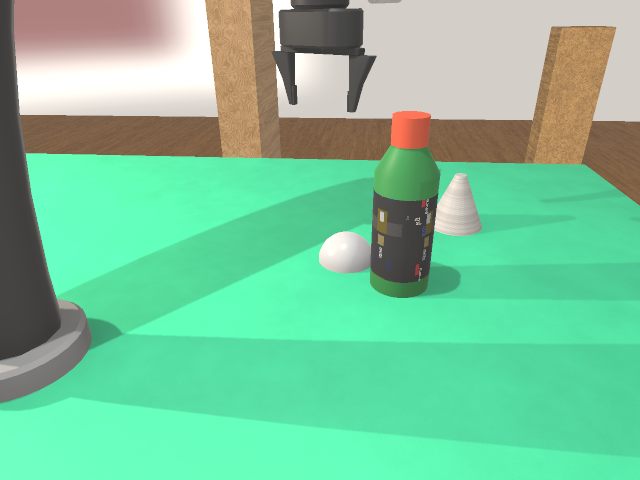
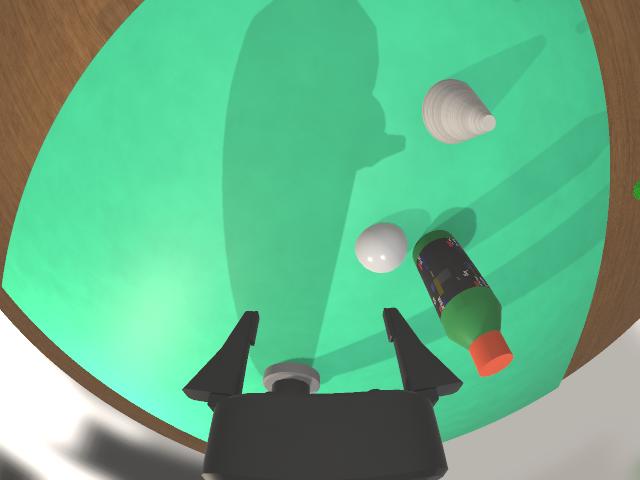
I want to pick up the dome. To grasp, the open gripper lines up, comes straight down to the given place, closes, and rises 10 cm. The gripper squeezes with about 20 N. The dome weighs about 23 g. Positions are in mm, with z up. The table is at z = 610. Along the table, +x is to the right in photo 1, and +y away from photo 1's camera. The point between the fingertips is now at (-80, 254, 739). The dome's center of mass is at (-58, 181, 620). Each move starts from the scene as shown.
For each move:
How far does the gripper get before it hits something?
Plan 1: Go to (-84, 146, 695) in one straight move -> All the way
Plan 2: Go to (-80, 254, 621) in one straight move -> All the way
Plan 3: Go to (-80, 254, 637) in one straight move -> All the way
